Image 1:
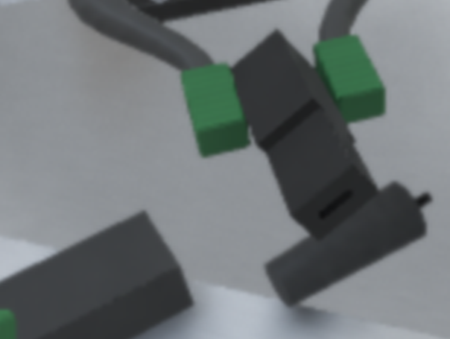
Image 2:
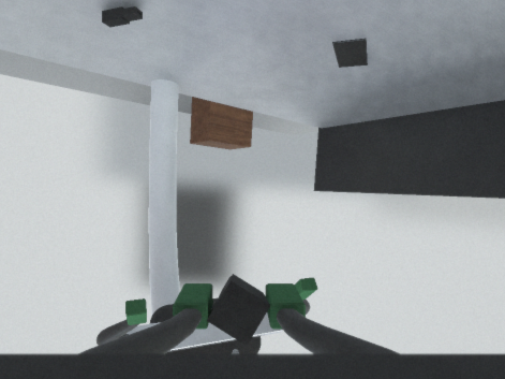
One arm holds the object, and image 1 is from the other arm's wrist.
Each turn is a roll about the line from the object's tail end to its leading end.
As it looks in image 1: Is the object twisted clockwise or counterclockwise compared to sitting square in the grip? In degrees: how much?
Counterclockwise, 31°

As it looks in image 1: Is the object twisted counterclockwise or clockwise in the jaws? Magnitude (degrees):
Counterclockwise, 31°

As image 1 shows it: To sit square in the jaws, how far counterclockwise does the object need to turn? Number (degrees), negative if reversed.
-31
